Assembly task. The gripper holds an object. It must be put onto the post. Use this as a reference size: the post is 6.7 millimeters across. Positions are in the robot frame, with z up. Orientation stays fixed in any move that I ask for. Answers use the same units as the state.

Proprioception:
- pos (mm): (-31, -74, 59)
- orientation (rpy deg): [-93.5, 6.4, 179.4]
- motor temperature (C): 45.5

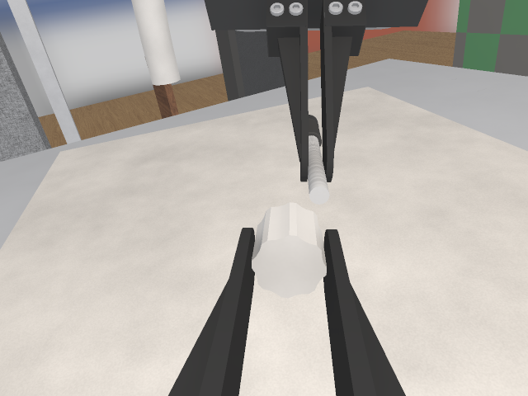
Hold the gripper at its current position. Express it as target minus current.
(0, 0, 0)
